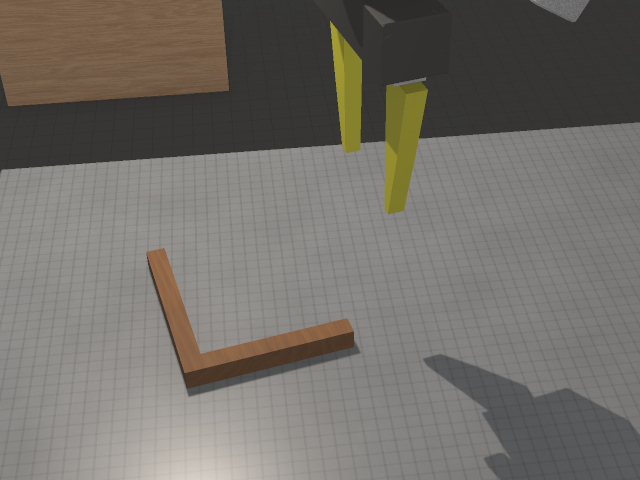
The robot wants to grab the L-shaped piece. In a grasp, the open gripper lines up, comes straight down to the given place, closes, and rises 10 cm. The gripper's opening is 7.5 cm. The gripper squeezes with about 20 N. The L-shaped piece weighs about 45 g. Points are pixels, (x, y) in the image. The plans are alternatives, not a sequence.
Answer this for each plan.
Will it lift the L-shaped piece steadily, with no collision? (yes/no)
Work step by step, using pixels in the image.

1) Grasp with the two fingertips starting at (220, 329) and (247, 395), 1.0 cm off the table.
Way in: clear.
The fingers overlap it by 0.7 cm from their tips.
Width at the pads: 1.5 cm
Once gripped, the pads press on it head-on.
Weight: about 45 g
Center of mass: (219, 329), 3.8 cm horizontally from the middle of where it's gripped
The pads can hold that.
Answer: yes

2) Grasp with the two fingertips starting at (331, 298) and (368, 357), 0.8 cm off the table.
Way in: clear.
The fingers overlap it by 0.9 cm from their tips.
Width at the pads: 1.5 cm
Once gripped, the pads press on it head-on.
Weight: about 45 g
Center of mass: (219, 329), 10.4 cm horizontally from the middle of where it's gripped
The pads can hold that.
Answer: yes

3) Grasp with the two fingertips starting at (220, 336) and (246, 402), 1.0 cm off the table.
Way in: clear.
The fingers overlap it by 0.8 cm from their tips.
Width at the pads: 1.5 cm
Once gripped, the pads press on it head-on.
Weight: about 45 g
Center of mass: (219, 329), 3.8 cm horizontally from the middle of where it's gripped
The pads can hold that.
Answer: yes

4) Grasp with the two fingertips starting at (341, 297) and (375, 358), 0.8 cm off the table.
Way in: clear.
Between the pads: nothing. They close 0.2 cm to the side of it.
Answer: no

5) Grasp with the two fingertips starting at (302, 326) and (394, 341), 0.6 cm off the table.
Way in: clear.
The fingers overlap it by 1.1 cm from their tips.
They meet a corner or a slope.
That's too steep for friction to hold.
Answer: no

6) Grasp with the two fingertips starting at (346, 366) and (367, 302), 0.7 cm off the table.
Way in: clear.
The fingers overlap it by 1.0 cm from their tips.
They meet a corner or a slope.
That's too steep for friction to hold.
Answer: no

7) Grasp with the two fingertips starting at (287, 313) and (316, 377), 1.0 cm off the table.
Way in: clear.
The fingers overlap it by 0.7 cm from their tips.
Width at the pads: 1.5 cm
Once gripped, the pads press on it head-on.
Weight: about 45 g
Center of mass: (219, 329), 6.8 cm horizontally from the middle of where it's gripped
The pads can hold that.
Answer: yes

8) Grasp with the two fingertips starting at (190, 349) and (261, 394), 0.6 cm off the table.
Way in: a finger hits the L-shaped piece at (185, 343).
Answer: no
